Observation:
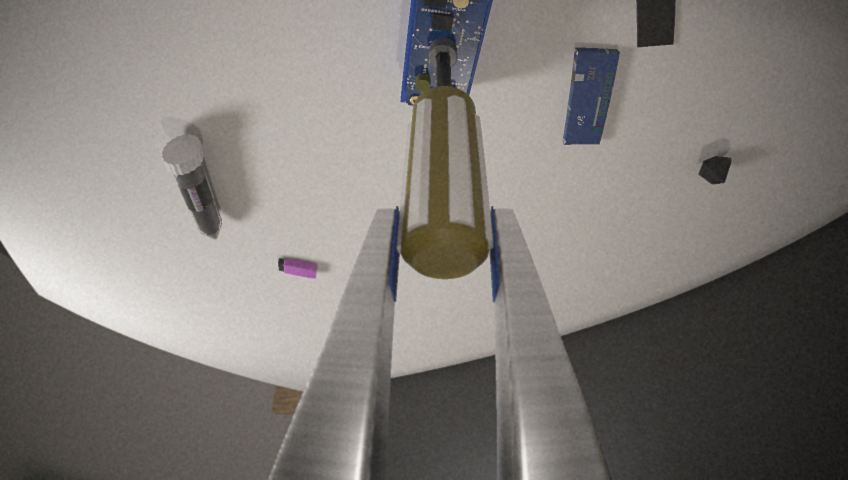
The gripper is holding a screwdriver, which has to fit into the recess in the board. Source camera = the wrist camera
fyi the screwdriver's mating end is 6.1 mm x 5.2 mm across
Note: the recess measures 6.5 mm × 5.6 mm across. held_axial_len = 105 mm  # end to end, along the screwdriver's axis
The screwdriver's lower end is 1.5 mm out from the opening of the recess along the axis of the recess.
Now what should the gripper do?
Twist the screwdriver 9.5 degrees clockwise, as seen from its back end. Shift the screwdriver 1 mm to the far side. Then push it straight in.
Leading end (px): (443, 57)
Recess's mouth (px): (443, 57)
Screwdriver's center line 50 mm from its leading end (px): (444, 124)
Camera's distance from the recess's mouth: 17.3 cm
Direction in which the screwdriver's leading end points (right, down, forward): [0.03, -0.84, 0.55]
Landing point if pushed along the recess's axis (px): (443, 55)
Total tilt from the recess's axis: 0.0 degrees
